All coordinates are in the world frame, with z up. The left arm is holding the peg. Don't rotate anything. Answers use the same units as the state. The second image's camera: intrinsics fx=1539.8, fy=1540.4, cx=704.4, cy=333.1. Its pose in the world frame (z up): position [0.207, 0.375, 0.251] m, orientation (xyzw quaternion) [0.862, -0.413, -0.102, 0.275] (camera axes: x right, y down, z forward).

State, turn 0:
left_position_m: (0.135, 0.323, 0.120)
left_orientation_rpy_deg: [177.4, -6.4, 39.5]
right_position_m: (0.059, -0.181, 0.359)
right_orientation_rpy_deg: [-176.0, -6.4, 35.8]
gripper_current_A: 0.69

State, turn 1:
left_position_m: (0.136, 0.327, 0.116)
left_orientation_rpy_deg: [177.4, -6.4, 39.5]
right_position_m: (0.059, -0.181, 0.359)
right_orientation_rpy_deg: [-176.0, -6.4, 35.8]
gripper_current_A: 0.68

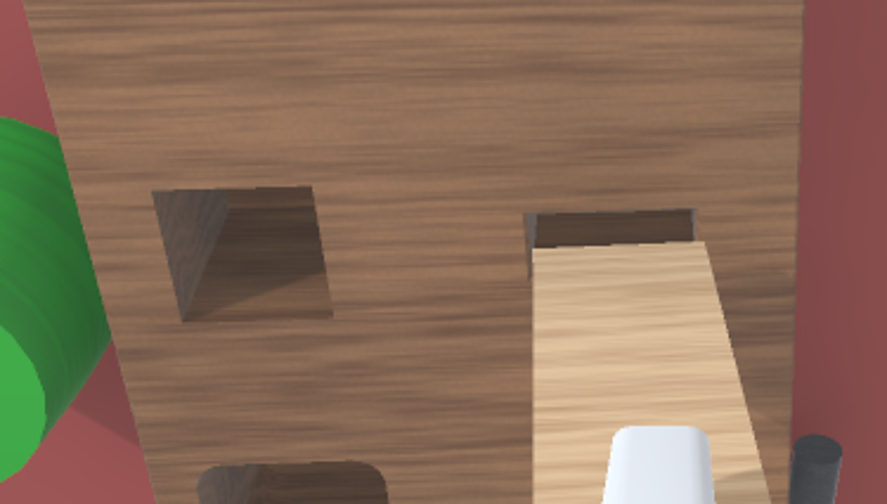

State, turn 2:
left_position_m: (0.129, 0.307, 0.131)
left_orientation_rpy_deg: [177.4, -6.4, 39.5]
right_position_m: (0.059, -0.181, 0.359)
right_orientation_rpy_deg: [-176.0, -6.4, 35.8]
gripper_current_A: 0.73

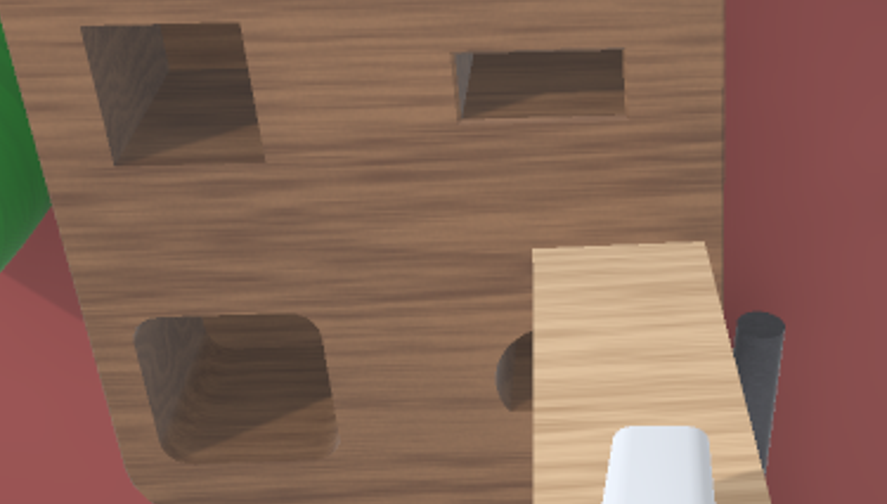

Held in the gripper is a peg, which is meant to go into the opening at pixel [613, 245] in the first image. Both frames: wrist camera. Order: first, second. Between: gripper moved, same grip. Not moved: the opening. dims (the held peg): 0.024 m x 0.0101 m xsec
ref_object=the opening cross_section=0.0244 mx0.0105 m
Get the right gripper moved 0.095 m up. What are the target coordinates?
(0.059, -0.181, 0.454)
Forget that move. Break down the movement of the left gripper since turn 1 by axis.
(-0.007, -0.020, 0.015)
